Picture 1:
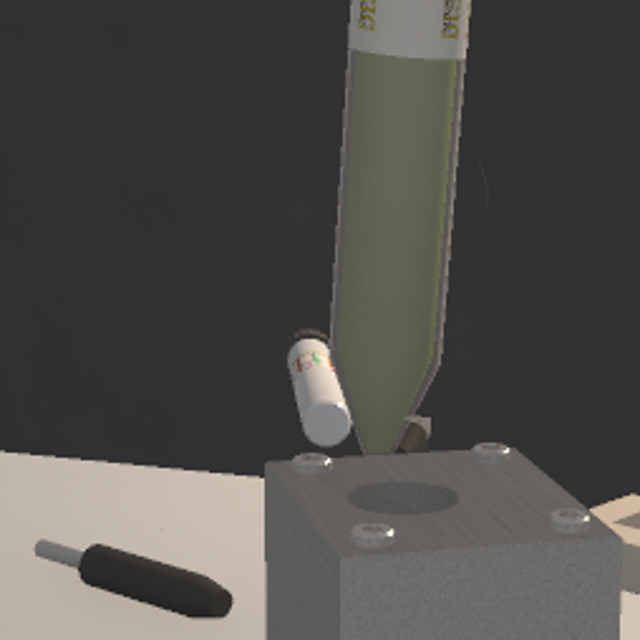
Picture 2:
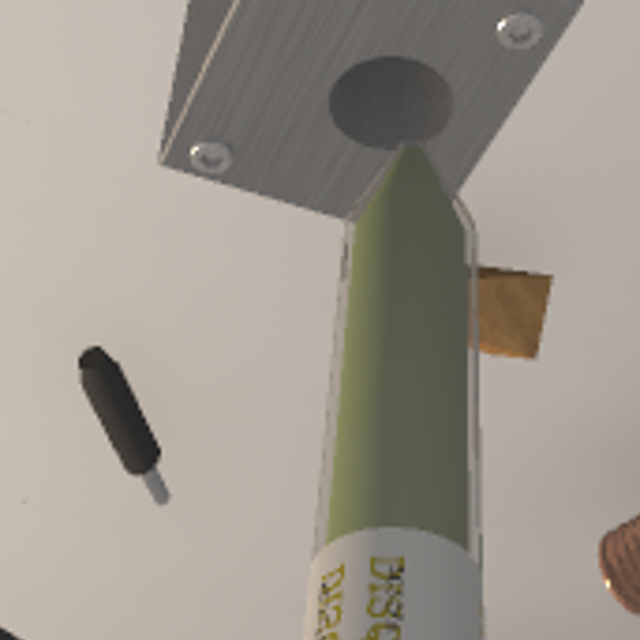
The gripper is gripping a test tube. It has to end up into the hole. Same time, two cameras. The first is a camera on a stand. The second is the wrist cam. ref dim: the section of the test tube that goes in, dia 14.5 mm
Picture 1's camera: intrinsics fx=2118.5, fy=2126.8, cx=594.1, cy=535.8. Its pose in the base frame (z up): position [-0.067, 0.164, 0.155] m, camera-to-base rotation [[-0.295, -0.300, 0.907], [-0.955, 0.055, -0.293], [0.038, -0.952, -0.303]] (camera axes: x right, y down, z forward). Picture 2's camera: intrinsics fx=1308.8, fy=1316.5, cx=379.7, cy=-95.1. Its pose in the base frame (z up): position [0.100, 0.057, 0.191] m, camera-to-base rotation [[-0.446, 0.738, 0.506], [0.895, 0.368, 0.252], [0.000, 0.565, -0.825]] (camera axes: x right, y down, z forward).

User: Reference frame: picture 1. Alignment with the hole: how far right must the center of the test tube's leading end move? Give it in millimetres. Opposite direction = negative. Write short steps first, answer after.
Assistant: Tip at (377, 456), hole at (402, 497)
Gap along the axis ≈ 5.7 mm
Pushed straight in, it lands at (377, 497)
Its miss has a component of 25.2 px left
Scale that way ≈ 7.58 px/mm
Offset = 25.2 / 7.58 = 3.3 mm
Answer: 3.3
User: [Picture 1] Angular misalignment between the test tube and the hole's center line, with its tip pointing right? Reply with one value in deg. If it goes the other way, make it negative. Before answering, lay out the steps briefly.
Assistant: Tip at (377, 456)
50 mm back along its center line: (405, 68)
If it were straight, that would be at (380, 67)
The difference has a component of 25.4 px right
At about 8.07 px/mm, that's 25.4 / 8.07 = 3.1 mm
Its back end leans asin(3.1 / 50) = 4° that way, so its tip points left
Answer: -4
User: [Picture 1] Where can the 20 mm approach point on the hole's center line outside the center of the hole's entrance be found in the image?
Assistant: (404, 349)
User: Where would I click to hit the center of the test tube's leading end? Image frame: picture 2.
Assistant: (413, 151)
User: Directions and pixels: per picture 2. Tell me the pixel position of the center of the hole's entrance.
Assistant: (391, 104)
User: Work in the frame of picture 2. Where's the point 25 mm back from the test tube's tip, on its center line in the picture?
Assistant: (406, 321)
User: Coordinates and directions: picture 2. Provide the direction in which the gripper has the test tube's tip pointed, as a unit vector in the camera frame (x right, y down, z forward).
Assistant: [0.05, -0.53, 0.85]
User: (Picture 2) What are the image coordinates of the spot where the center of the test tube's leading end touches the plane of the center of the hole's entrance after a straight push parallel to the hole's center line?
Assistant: (412, 117)
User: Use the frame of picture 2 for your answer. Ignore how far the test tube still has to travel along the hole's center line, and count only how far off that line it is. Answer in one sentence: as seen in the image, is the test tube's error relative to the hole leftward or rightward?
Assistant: Its error is rightward.
